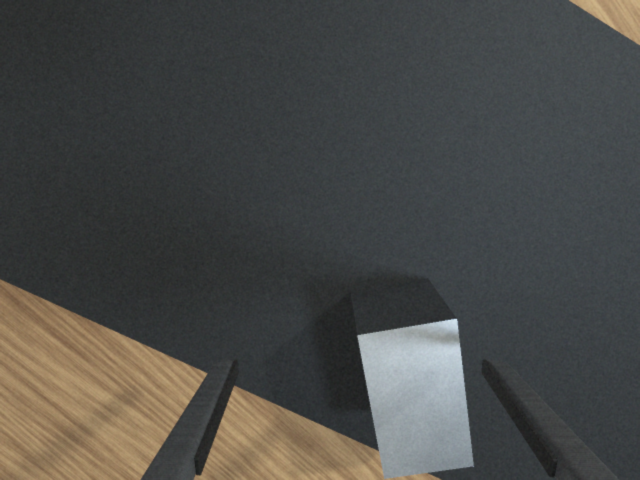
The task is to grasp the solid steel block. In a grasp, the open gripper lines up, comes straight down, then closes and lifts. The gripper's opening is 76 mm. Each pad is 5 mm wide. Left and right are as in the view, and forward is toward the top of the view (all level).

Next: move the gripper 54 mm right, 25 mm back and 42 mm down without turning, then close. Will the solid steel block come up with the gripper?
No.

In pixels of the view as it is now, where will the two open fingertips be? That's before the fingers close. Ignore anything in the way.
[386, 361] and [563, 361]

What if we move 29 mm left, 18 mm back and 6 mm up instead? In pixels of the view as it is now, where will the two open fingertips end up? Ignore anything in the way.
[147, 427] and [389, 427]

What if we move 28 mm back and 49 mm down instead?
[265, 358] and [433, 358]
